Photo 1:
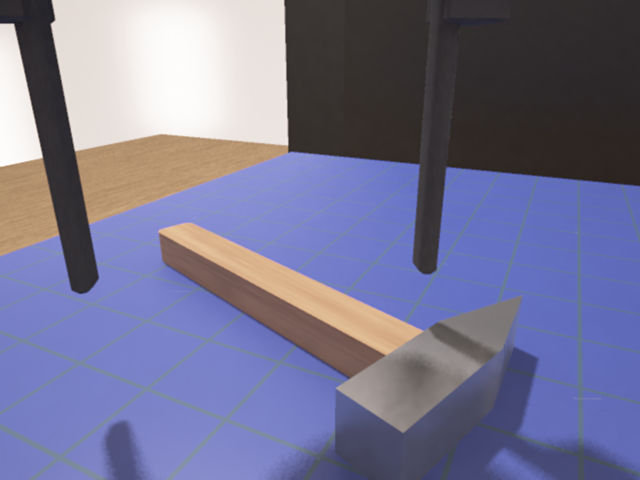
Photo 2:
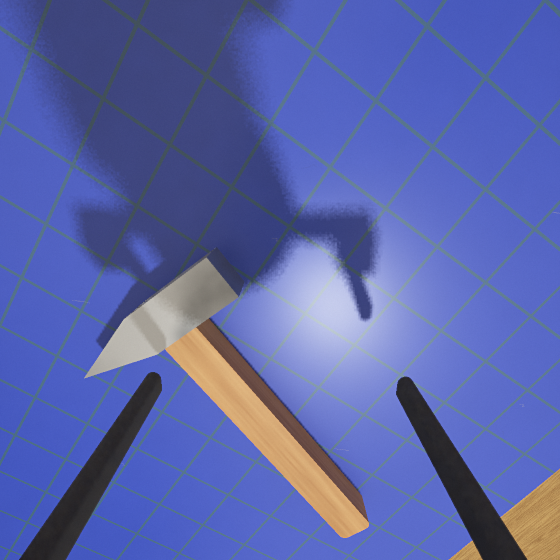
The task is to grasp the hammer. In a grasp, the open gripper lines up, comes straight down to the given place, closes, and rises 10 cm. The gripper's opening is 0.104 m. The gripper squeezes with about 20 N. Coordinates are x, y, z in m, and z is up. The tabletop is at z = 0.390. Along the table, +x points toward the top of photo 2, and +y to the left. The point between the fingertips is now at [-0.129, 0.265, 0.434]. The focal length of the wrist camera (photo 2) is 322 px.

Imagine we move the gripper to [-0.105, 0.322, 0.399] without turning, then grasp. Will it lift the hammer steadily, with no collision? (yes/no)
yes

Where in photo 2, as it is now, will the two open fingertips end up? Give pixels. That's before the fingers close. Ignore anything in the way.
[72, 301] and [269, 305]
